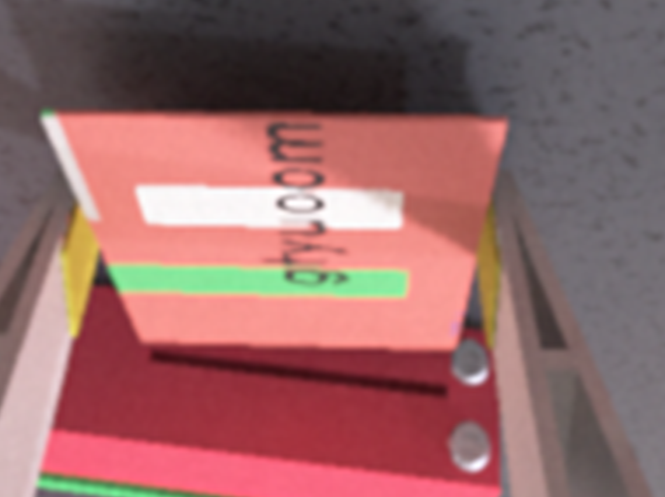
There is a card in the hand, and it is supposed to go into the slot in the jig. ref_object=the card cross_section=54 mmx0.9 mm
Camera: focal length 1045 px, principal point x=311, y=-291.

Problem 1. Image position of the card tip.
x=297, y=342

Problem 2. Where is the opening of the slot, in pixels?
x=296, y=373

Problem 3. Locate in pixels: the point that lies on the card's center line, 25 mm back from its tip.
x=292, y=293

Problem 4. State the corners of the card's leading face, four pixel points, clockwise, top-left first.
x=150, y=335, x=446, y=343, x=446, y=349, x=150, y=341

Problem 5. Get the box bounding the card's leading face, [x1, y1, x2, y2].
[150, 335, 446, 349]

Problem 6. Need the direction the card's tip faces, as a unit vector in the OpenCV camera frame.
[0.03, 0.72, 0.69]

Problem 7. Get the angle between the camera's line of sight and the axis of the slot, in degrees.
14

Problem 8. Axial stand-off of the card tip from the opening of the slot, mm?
Hard to tell from nearly end-on: about 0 to 23 mm. A look from the side would help.

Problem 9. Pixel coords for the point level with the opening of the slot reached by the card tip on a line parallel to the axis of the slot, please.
x=300, y=367

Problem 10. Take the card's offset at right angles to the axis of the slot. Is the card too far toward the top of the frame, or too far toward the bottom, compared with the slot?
Too far toward the top

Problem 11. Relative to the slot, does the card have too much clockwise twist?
No.

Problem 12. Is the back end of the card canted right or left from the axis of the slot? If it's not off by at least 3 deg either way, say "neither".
neither

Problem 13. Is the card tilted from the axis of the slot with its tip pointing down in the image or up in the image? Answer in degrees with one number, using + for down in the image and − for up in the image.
+1

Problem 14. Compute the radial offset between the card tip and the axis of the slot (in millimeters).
1.1
